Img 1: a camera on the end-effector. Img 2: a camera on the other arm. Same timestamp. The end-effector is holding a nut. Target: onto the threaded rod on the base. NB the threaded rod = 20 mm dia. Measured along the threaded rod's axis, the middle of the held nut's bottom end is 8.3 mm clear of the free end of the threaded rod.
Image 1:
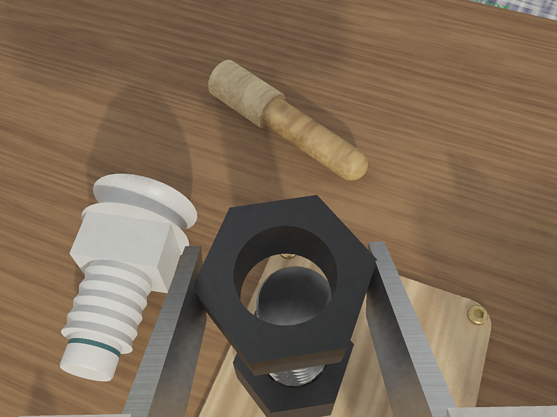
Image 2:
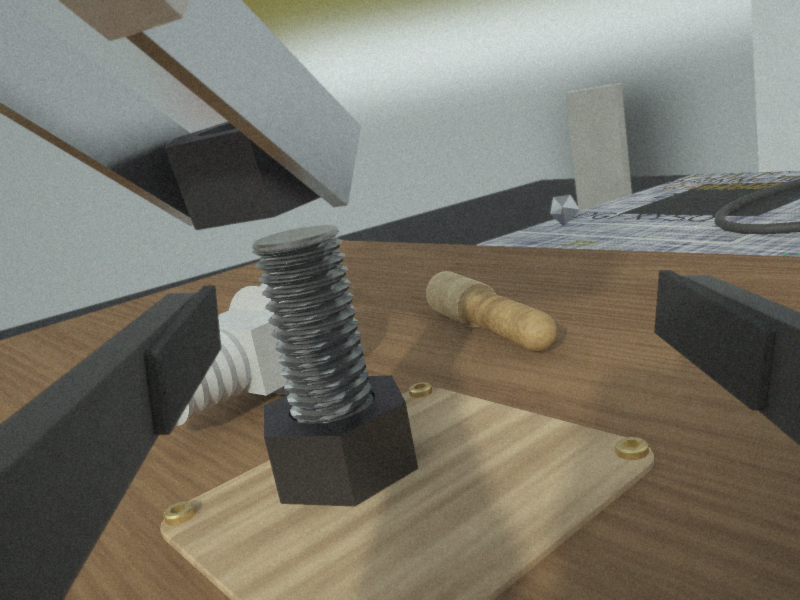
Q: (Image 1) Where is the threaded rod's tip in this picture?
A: (296, 301)
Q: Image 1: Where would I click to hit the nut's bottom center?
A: (285, 296)
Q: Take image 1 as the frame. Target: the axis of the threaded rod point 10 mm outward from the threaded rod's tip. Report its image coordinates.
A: (296, 284)
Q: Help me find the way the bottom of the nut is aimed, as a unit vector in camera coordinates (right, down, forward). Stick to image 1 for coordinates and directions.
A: [0.02, 0.41, 0.91]
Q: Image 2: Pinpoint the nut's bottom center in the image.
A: (271, 200)
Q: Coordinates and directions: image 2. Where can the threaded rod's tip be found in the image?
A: (294, 234)
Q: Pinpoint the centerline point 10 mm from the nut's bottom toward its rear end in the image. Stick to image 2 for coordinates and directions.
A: (256, 154)
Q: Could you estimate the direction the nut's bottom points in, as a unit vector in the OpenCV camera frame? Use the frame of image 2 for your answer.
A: [0.24, 0.90, 0.36]
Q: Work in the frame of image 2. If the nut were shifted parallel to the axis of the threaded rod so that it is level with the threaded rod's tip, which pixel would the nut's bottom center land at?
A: (279, 237)
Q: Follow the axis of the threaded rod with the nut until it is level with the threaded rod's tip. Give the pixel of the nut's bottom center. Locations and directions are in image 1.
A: (285, 310)
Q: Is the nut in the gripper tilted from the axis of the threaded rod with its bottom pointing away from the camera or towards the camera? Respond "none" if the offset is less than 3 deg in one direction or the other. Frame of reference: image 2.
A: Away
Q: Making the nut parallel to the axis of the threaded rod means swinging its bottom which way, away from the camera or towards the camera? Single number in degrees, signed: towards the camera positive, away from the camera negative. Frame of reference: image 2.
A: 6
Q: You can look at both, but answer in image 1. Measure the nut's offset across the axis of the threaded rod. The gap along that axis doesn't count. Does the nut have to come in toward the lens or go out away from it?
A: out
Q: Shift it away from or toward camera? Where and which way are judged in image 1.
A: Away
